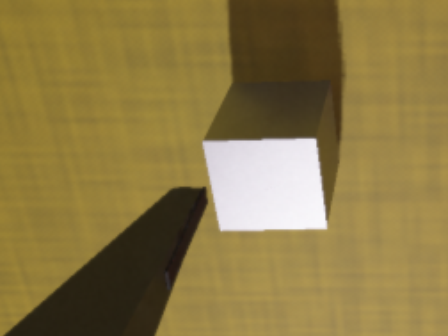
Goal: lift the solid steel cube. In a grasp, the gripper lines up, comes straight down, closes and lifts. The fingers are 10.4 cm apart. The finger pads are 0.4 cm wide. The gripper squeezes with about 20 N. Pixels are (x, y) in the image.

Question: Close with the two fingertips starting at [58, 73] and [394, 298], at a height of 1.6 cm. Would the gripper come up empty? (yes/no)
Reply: yes
